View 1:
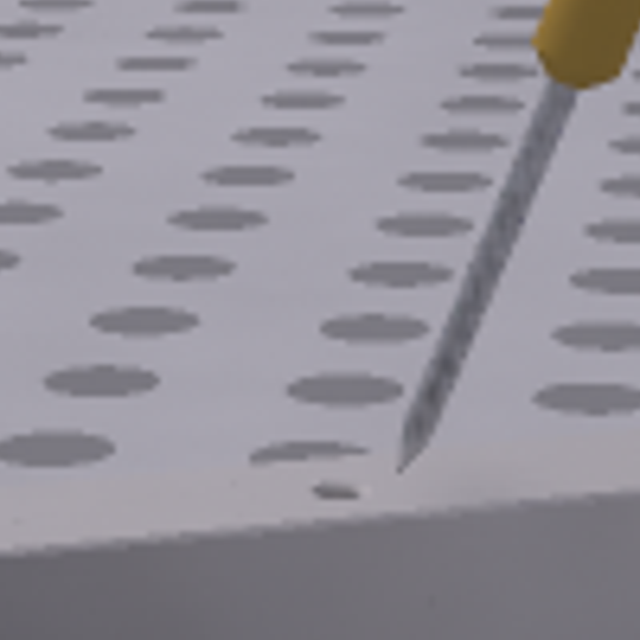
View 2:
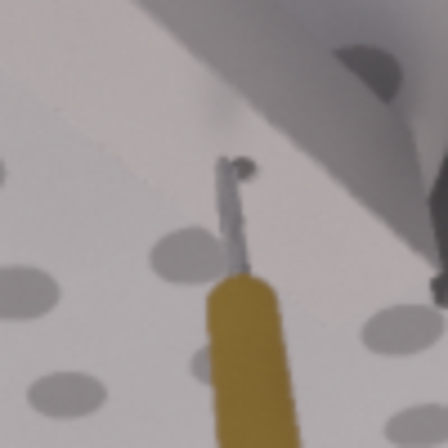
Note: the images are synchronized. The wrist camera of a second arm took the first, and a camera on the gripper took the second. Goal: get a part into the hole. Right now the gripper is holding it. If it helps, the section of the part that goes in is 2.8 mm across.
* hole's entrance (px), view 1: (340,490)
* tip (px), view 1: (399,472)
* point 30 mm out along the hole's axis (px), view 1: (340,151)
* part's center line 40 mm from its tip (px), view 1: (575,59)
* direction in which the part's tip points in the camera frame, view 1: [-0.36, 0.89, 0.29]
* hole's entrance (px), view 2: (242,170)
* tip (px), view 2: (223,155)
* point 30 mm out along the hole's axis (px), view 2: (264,352)
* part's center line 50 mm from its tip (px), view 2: (247,352)
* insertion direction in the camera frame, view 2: [0.00, -0.81, 0.59]
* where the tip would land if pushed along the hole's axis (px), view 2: (222,147)
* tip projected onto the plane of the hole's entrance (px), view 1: (399,487)
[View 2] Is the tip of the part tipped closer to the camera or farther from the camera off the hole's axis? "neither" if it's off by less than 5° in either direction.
farther
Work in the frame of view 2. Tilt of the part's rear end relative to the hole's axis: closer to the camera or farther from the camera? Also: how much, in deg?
closer, 22°
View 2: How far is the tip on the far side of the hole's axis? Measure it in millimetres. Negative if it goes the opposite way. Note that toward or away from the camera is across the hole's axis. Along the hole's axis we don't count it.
-4.7
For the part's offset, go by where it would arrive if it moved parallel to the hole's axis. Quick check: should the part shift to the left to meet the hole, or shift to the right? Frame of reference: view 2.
It should shift to the right.
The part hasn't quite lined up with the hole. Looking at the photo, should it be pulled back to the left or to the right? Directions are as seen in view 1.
It should be pulled back to the left.
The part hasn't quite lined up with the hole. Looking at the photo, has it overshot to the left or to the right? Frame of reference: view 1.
It has overshot to the right.
